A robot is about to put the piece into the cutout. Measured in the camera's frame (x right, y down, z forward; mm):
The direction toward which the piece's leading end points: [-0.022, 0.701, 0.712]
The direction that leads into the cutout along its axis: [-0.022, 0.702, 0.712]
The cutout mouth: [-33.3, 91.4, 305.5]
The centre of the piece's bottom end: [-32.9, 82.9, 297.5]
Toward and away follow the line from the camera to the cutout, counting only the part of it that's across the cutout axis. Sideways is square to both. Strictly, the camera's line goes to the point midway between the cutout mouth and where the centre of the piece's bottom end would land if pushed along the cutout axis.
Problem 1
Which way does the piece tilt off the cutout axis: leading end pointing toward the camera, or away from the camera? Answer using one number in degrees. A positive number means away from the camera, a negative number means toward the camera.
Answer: 0
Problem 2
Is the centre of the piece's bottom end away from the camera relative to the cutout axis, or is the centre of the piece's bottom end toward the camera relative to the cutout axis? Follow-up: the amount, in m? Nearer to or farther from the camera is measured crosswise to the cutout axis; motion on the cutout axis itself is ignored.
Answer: away, 0.0004 m
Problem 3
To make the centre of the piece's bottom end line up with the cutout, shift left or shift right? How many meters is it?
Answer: left, 0.0002 m
